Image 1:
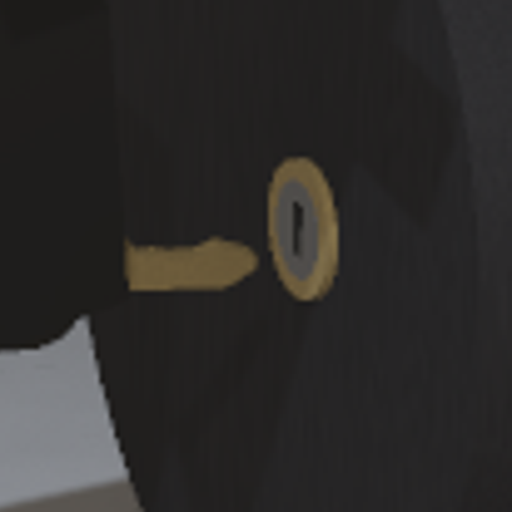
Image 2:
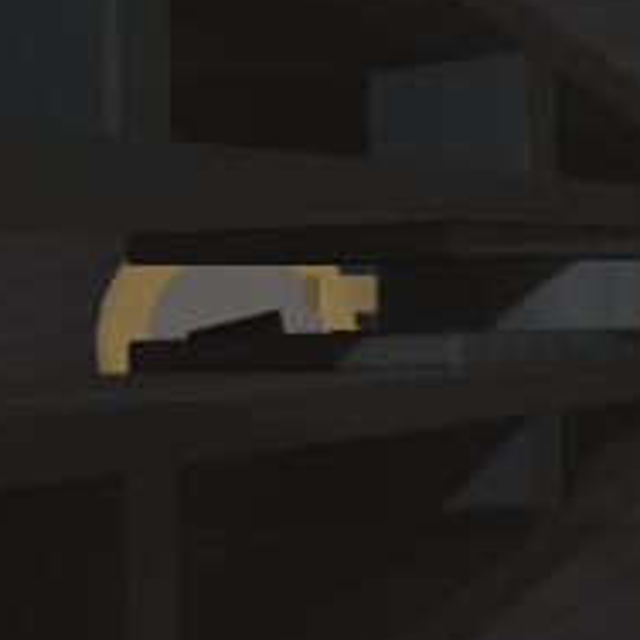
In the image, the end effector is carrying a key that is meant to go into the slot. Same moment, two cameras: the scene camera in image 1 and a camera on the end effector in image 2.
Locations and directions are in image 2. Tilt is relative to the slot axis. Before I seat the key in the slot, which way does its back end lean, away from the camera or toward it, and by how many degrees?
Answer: Toward the camera, by 2.7 degrees.
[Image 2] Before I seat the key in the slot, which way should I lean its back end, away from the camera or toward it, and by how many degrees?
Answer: Away from the camera, by 2.7 degrees.
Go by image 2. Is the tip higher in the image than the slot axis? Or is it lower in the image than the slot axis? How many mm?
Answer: 3.0 mm higher
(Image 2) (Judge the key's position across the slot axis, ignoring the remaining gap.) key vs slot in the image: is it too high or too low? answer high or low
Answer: high
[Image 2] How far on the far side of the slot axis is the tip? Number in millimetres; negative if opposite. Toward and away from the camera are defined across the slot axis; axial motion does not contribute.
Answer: 1.6
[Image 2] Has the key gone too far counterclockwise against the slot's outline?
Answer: No
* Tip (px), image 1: [251, 258]
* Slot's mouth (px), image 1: [297, 229]
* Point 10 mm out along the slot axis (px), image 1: [221, 236]
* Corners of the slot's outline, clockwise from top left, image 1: [293, 200], [303, 206], [301, 258], [292, 252]
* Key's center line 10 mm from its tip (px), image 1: [174, 261]
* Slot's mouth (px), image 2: [238, 339]
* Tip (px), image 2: [318, 293]
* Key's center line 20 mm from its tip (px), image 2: [487, 292]
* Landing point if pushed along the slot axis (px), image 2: [262, 294]
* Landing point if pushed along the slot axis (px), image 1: [305, 253]
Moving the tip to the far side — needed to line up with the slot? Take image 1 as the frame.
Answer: Yes
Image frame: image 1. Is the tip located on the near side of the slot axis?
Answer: Yes
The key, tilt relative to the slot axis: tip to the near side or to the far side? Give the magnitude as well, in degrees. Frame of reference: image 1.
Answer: 0.9° to the far side
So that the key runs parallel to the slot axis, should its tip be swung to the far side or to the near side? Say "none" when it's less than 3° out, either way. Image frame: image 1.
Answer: none
